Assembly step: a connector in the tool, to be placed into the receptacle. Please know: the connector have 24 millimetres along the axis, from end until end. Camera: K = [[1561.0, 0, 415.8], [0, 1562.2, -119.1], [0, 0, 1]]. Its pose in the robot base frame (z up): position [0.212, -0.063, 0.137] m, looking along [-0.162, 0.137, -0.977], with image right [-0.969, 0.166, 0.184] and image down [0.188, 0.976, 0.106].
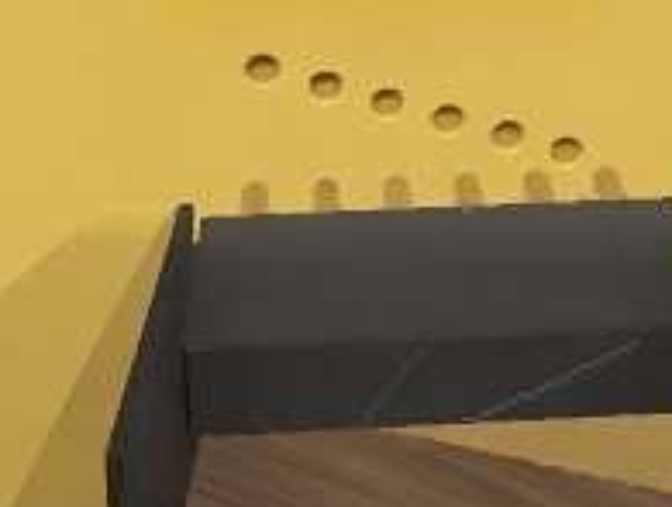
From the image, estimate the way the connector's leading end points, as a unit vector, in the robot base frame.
[-0.15, -0.14, -0.98]

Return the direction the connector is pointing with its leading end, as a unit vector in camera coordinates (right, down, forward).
[-0.06, -0.27, 0.96]

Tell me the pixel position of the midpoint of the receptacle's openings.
(418, 112)

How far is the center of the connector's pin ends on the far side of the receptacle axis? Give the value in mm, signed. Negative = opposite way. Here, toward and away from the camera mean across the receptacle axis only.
0.1

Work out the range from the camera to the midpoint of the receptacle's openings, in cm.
12.3 cm

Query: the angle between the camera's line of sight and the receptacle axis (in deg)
31 degrees

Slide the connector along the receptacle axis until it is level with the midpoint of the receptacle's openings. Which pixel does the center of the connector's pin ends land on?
(418, 113)

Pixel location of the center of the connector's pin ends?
(431, 186)

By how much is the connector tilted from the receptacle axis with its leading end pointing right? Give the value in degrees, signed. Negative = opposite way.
1

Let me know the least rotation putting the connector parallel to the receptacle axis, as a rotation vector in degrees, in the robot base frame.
[-7, -1, 1]

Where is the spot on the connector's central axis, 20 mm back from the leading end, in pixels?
(454, 339)

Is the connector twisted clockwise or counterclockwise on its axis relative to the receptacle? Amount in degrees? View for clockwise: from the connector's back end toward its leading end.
counterclockwise, 20 degrees

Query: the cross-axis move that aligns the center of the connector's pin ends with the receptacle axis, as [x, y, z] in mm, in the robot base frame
[0.0, -0.1, 0.0]

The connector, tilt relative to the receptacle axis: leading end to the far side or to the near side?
far side
